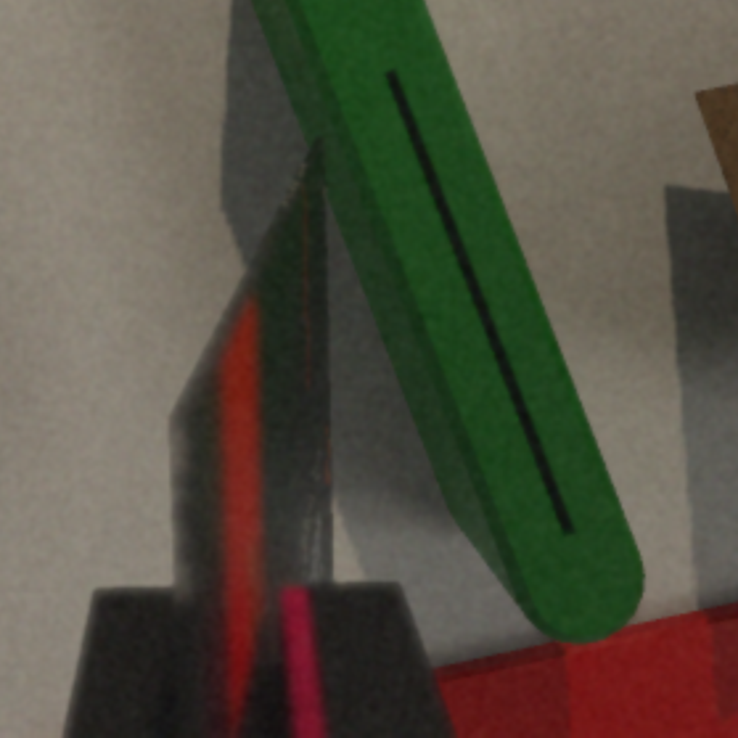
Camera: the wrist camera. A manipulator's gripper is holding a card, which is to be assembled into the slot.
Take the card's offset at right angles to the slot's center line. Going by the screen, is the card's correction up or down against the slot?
The correction is up on the screen.
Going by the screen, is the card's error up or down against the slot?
The error is down on the screen.
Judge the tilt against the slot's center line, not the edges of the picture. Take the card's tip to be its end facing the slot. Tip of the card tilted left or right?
Right
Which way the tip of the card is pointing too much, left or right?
It points too much to the right.
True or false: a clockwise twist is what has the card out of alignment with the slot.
True
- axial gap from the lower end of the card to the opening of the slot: 9.1 mm
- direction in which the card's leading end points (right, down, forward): [0.17, -0.09, 0.98]
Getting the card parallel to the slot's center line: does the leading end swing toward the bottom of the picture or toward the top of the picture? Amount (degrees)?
6° down
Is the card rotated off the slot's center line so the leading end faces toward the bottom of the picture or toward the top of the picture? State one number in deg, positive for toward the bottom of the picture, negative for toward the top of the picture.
-6
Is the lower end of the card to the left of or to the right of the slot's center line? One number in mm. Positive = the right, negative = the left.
-18.0
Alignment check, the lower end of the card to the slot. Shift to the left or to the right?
right
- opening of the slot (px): (479,302)
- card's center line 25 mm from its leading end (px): (309,493)
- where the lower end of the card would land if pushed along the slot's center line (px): (315,381)
